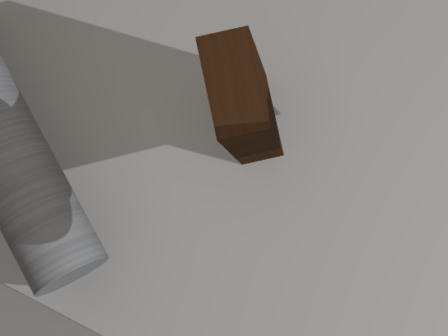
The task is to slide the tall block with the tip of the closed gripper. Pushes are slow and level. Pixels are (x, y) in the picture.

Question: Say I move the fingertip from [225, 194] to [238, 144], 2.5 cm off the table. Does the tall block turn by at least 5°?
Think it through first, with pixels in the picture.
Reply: In the picture, it goes mostly up.
The center of mass is at [244, 103]. Projected to the push's height, it's at [248, 109].
The push's line passes through the center of mass.
Pushing up, through the center of mass, slides it with almost no turn.
Answer: No
